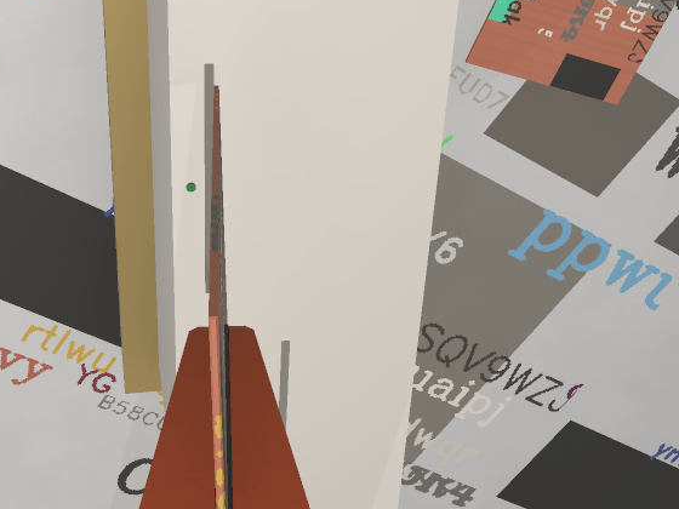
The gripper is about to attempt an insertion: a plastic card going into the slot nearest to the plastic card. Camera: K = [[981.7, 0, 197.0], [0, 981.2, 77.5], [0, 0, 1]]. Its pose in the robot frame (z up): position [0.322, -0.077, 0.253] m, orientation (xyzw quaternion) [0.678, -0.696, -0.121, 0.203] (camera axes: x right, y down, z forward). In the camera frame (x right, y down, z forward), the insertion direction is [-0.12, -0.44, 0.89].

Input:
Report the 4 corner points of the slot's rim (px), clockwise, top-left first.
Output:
[204, 66], [214, 65], [214, 290], [205, 291]
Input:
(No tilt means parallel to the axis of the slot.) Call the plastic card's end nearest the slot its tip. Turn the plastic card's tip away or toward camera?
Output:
toward
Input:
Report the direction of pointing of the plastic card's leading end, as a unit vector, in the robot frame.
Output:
[-0.21, -0.14, -0.97]
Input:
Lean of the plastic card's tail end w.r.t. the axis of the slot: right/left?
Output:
left
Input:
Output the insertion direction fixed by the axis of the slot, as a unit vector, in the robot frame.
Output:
[0.00, 0.00, -1.00]
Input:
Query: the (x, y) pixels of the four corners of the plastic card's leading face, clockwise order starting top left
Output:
[214, 92], [219, 92], [228, 347], [223, 347]
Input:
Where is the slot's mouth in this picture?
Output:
[209, 185]
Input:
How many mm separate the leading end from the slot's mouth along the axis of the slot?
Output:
17 mm
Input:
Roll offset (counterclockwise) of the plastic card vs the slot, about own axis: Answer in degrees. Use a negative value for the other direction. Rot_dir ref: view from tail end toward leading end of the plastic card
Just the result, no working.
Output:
1.3
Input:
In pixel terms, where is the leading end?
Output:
[221, 224]
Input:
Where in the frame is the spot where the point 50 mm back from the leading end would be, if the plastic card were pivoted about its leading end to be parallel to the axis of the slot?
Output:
[271, 427]
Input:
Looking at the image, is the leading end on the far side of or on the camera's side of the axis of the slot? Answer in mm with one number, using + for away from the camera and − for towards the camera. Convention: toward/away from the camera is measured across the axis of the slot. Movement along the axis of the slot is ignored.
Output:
-2
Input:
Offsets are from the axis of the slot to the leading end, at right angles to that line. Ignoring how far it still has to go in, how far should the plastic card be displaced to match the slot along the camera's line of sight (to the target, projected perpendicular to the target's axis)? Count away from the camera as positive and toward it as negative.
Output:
+2 mm
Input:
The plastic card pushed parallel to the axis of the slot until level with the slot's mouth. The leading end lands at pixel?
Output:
[209, 175]
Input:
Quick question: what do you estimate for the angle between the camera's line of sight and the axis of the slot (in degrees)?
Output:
33.6 deg
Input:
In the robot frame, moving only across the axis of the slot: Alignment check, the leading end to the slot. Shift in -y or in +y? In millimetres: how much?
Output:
0 mm
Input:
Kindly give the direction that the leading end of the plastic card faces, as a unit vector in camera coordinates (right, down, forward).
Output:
[0.02, -0.25, 0.97]
